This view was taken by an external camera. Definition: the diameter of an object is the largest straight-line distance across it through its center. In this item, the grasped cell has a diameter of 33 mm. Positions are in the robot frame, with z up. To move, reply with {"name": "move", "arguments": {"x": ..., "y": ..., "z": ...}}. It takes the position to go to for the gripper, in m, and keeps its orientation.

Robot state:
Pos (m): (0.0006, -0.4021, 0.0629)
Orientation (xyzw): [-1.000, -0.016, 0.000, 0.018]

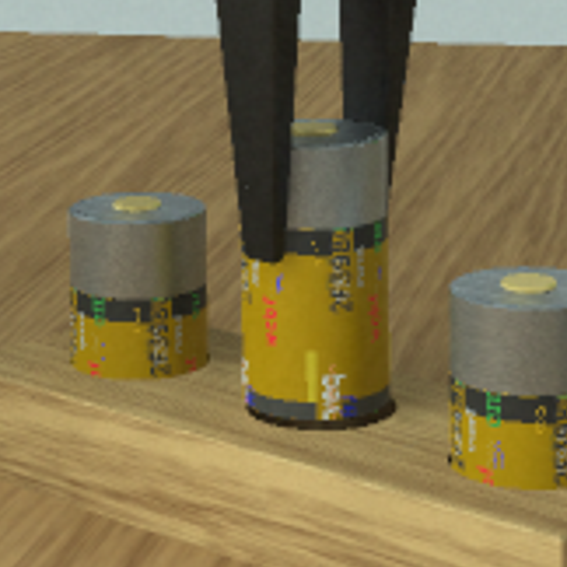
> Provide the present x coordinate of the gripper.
0.0006 m

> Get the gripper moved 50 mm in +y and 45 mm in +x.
{"name": "move", "arguments": {"x": 0.0456, "y": -0.3521, "z": 0.0629}}
